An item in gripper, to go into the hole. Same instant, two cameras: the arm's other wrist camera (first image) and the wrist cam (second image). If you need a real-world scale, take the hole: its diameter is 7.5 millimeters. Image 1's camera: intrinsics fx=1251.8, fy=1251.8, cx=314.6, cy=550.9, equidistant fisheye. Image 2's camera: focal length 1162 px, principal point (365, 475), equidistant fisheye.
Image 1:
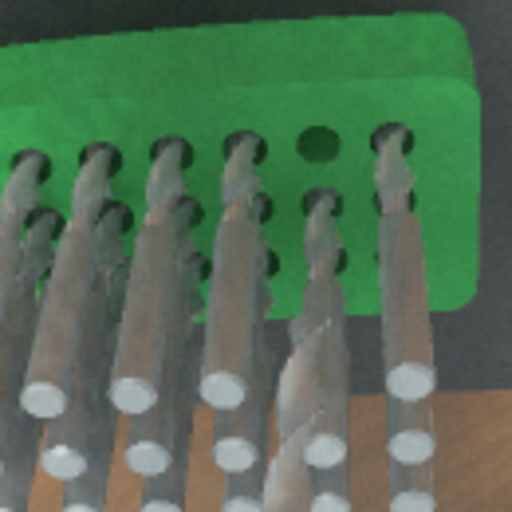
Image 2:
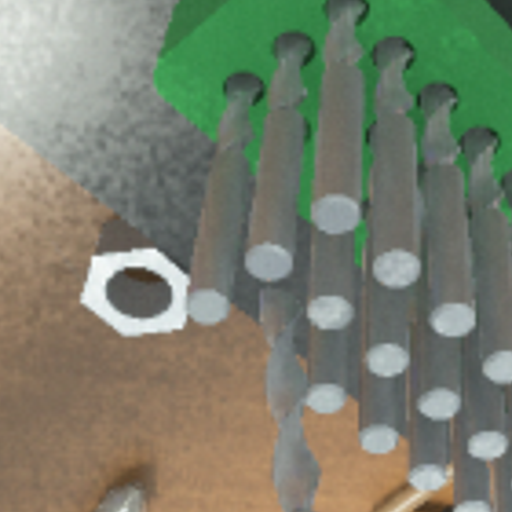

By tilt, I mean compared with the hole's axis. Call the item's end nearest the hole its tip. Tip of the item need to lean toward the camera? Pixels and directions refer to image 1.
No

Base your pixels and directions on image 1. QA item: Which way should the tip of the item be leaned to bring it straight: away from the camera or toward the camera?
The tip should be leaned 6° away from the camera.

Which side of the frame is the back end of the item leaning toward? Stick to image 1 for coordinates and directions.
Left

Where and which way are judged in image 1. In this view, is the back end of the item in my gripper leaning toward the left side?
Yes

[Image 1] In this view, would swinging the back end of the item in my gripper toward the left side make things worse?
Yes
